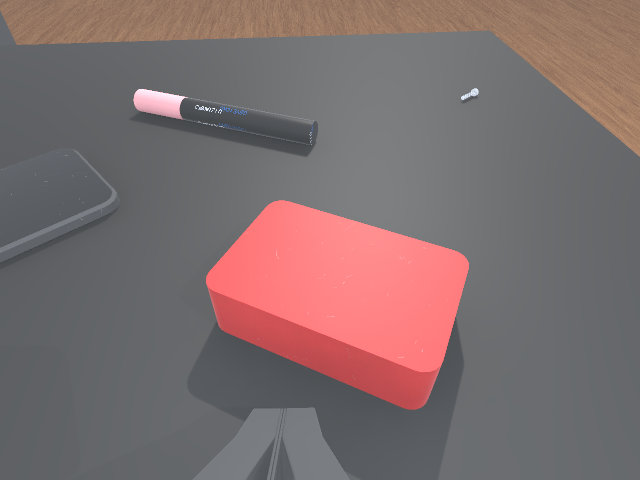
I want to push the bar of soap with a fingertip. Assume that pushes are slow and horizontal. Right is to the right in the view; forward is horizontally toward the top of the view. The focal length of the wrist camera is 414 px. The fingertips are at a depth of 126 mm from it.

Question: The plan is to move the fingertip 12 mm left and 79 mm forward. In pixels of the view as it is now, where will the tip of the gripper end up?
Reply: (269, 248)

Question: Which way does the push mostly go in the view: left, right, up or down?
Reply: up

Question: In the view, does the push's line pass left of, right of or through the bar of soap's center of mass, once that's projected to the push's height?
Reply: Left of it

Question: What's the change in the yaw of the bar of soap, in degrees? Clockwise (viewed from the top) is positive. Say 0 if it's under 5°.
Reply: 38

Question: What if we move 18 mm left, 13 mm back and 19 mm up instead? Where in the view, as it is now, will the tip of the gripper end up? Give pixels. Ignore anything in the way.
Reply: (204, 457)
